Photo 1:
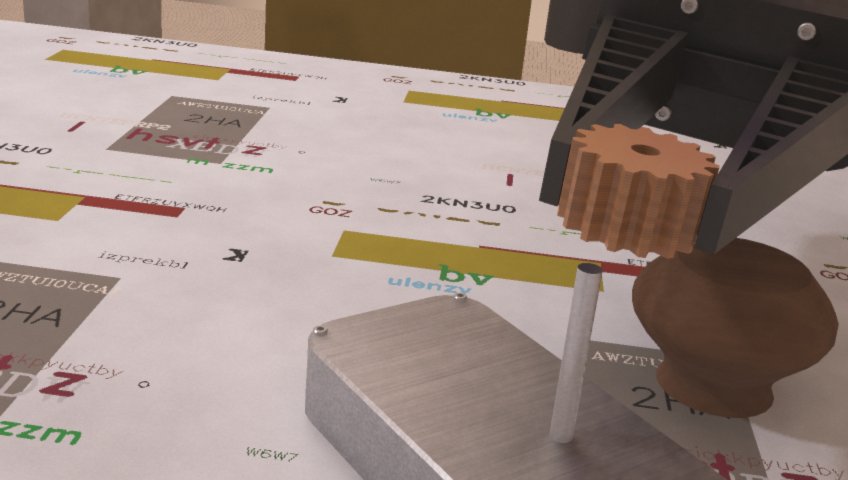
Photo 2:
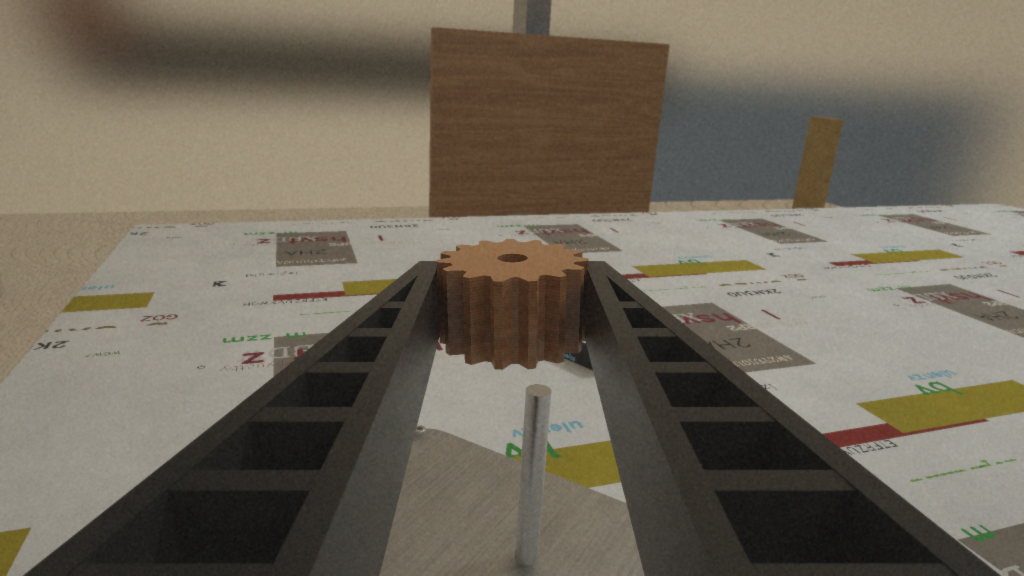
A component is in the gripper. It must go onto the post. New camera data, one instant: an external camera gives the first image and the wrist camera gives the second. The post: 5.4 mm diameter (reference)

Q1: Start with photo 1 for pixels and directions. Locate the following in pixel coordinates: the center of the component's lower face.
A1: (627, 225)

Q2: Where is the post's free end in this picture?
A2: (590, 268)

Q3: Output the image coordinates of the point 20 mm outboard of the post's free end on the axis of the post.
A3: (605, 181)

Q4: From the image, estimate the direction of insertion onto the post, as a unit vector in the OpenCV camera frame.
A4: [-0.09, 0.91, 0.41]

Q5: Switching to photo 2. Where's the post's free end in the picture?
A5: (538, 390)

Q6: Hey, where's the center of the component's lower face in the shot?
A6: (512, 337)

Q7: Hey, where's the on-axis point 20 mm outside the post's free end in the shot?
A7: (545, 300)

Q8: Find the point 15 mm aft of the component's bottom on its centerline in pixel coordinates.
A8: (512, 267)

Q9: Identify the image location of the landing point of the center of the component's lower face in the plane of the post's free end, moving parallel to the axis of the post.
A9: (509, 388)

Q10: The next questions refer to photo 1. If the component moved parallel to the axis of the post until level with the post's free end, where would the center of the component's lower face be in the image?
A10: (617, 275)

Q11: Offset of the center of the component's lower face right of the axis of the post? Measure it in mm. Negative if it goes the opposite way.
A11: 6

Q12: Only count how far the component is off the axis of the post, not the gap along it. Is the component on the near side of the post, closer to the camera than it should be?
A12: Yes
